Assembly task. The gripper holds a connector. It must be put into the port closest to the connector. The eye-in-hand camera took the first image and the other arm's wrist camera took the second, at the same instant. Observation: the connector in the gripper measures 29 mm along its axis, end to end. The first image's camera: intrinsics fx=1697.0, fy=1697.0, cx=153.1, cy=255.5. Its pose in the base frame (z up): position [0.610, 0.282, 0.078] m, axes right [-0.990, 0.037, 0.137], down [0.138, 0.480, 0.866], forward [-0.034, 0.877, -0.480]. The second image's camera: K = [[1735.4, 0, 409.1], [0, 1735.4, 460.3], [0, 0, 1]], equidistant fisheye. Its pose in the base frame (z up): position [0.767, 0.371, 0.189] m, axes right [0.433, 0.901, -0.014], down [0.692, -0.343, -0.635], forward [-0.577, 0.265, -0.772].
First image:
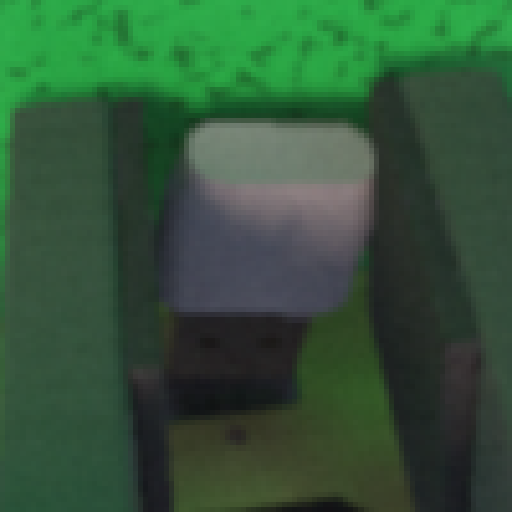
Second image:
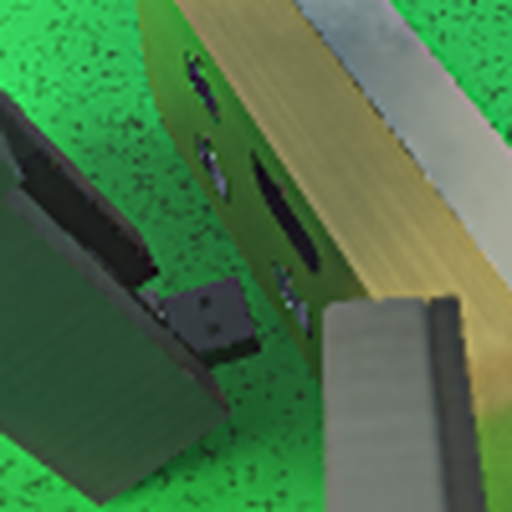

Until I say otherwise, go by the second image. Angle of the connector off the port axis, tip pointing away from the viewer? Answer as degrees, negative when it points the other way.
-12

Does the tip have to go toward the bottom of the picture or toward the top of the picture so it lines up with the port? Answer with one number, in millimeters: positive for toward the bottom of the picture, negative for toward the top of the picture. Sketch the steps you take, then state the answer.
Tip at (250, 313), port at (292, 298)
Gap along the axis ≈ 6.6 mm
Pushed straight in, it lands at (292, 298)
Its miss has a component of 0.3 px toward the top of the picture
Scale that way ≈ 6.9 px/mm
Offset = 0.3 / 6.9 = 0.0 mm
Answer: 0.0

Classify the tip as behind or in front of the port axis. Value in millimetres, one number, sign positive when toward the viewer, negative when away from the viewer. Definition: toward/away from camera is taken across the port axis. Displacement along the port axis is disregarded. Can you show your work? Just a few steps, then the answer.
The second image: tip at (250, 313), port at (292, 298)
The first image: tip at (228, 357), port at (227, 386)
Let g be the gap along the axis, d the offset away from the second image's camera, and s the offset downward in the second image
s ≈ 0.0 mm
In the second image it looks 6.4 mm out along the axis: 0.97 g + 0.24 d = 6.4
In the first image it looks 2.7 mm out along the axis: 0.41 g + 0.76 d + 0.51 s = 2.7
Solving: g = 6.6 mm, d = 0.0 mm
Answer: 0.0
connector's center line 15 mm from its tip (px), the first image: (253, 261)
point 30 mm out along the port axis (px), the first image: (228, 232)
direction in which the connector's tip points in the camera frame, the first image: [-0.11, 0.60, 0.80]
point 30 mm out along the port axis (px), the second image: (97, 367)
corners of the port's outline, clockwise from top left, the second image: (274, 259), (308, 314), (310, 338), (277, 283)
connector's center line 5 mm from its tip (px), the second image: (217, 323)
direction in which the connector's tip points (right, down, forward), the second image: [0.95, -0.30, 0.07]
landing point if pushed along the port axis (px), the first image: (227, 387)
